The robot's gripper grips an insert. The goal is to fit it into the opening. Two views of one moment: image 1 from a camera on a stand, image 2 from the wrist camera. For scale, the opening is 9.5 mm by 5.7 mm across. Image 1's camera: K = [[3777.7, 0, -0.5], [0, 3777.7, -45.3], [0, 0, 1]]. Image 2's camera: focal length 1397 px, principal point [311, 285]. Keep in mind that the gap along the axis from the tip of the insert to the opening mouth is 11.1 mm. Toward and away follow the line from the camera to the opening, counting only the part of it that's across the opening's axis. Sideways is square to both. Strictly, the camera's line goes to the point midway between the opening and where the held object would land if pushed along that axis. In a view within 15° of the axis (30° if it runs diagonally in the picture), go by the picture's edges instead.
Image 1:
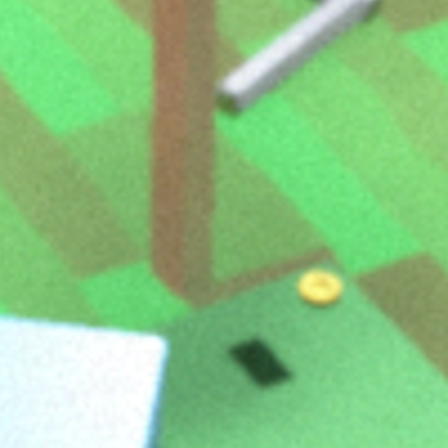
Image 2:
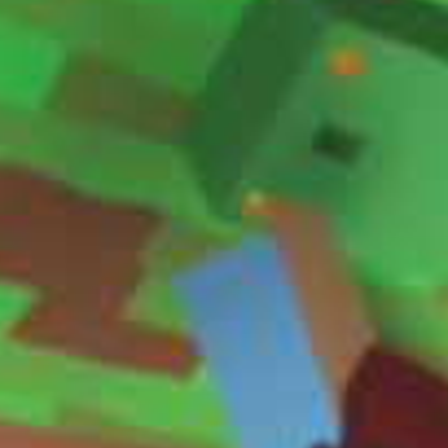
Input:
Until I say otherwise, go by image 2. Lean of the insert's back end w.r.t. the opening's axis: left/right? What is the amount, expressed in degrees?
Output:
Left, 3°
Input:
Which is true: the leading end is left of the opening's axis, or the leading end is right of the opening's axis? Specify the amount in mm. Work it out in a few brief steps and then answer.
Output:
Leading end at [294, 212], opening at [338, 144]
Gap along the axis ≈ 11.1 mm
Pushed straight in, it lands at [274, 172]
Its miss has a component of 69.0 px left
Scale that way ≈ 6.0 px/mm
Offset = 69.0 / 6.0 = 11.5 mm
=> Left, 11.5 mm
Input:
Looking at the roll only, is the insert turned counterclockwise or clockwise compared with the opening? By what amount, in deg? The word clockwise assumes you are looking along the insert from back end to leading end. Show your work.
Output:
Across its leading end, its midline runs from [289, 221] to [300, 203]
Matched to the opening, that would run from [289, 221] to [300, 203]
So it's rolled about 0°
=> 0°
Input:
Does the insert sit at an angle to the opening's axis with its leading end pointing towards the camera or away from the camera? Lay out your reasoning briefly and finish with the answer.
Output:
If it were straight, the insert would be seen about 42° from end-on
It's seen about 35° from end-on
Its back end leans 42 - 35 = 7° towards the camera, so its leading end points away from the camera
=> Away
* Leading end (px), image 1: [181, 286]
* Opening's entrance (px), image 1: [260, 363]
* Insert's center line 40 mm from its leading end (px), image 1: [184, 27]
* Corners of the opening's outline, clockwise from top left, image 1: [224, 349], [259, 335], [296, 377], [261, 390]
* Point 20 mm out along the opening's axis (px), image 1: [269, 250]
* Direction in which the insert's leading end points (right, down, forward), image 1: [0.01, 0.88, 0.47]
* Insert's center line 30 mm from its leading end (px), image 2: [336, 323]
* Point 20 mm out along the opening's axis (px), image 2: [379, 216]
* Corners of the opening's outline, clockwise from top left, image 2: [323, 123], [369, 138], [352, 165], [306, 151]
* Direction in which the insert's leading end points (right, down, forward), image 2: [-0.21, -0.57, 0.79]
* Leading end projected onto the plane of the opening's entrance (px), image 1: [177, 348]
